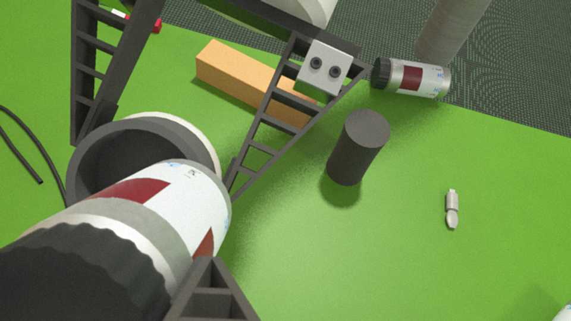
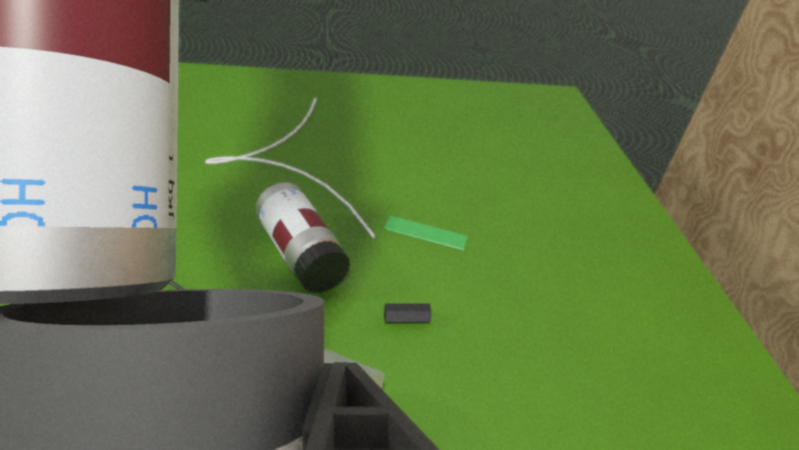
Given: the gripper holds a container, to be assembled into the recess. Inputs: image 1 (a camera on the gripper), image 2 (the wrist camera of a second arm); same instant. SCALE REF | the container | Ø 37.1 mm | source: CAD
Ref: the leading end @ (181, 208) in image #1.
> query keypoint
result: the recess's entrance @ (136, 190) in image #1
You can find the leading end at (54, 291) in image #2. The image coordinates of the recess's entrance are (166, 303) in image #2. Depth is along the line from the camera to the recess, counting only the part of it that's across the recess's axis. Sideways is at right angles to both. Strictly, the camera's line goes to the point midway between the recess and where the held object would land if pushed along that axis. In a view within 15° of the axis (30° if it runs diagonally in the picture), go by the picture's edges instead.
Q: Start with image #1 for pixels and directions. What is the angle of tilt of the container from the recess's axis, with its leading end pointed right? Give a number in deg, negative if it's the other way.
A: 0
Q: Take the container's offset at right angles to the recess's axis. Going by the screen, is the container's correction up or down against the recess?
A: The correction is up on the screen.
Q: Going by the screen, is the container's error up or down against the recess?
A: The error is down on the screen.
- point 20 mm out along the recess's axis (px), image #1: (112, 205)
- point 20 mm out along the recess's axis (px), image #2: (167, 184)
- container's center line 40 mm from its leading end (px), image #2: (57, 49)
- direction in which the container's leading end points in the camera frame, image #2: [0.00, 1.00, -0.02]
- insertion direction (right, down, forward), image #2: [0.00, 1.00, -0.02]
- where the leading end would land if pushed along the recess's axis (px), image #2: (54, 304)
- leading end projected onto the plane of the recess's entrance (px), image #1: (183, 206)
